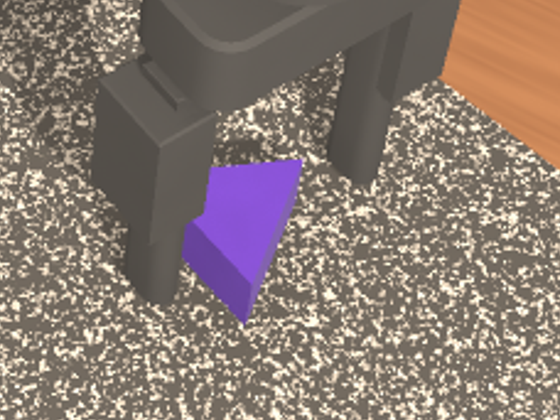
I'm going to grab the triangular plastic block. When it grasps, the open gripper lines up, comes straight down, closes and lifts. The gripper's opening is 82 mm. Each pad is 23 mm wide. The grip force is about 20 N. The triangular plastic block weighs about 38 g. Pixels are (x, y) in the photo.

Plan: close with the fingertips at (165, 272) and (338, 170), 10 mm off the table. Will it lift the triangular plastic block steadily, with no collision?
Yes
